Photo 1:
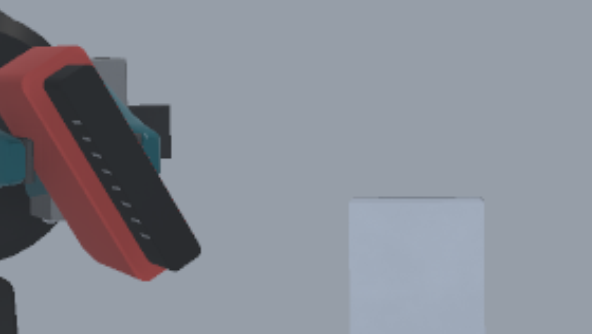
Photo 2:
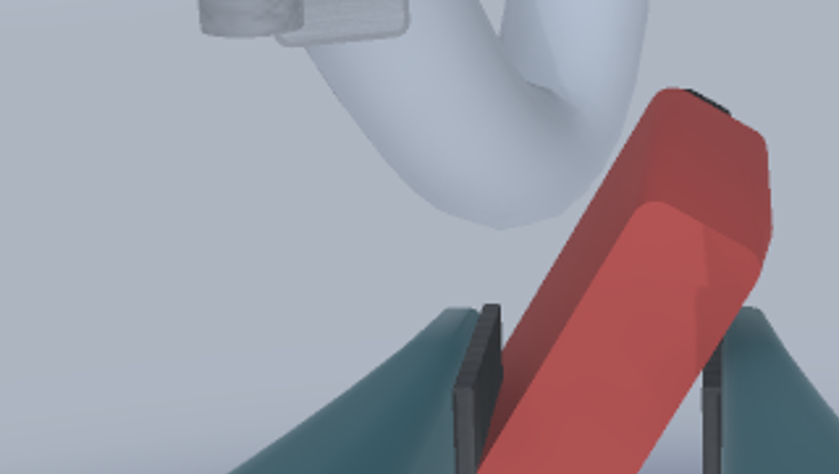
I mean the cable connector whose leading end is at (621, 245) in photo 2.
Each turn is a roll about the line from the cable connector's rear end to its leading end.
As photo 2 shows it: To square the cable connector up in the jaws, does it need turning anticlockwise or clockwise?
anticlockwise
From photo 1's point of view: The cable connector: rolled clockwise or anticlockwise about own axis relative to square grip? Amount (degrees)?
anticlockwise, 30 degrees
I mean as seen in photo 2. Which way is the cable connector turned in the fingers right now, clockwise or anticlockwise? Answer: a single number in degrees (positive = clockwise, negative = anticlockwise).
30
